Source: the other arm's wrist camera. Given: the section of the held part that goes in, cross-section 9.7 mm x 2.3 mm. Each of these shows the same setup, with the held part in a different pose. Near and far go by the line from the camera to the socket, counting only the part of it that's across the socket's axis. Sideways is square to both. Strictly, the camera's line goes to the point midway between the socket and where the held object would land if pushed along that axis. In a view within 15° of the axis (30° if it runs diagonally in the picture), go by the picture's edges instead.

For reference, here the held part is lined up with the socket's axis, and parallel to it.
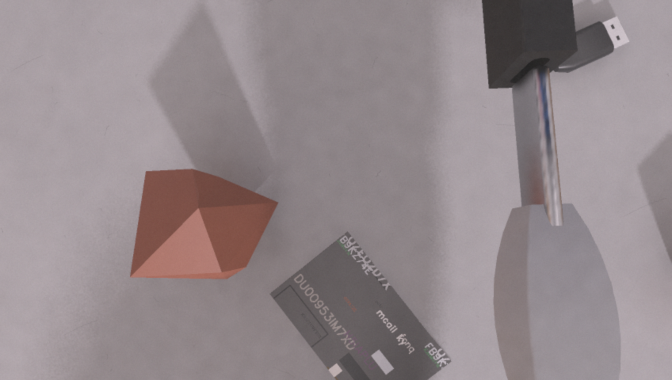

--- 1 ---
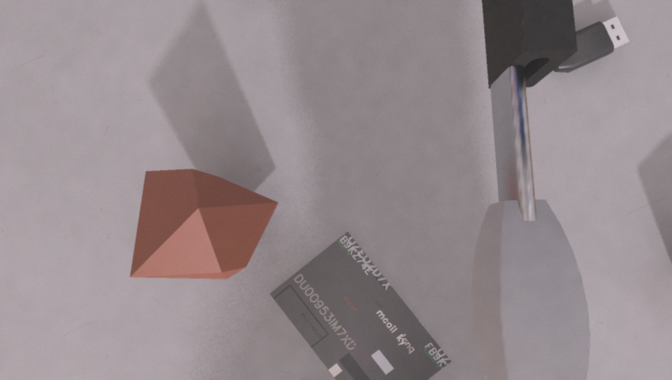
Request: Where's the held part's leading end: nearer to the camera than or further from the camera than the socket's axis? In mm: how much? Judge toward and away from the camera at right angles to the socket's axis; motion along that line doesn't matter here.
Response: 0 mm

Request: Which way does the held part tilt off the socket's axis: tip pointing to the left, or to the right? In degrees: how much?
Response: right, 0.2 degrees

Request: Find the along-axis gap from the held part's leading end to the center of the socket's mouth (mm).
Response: 0 mm
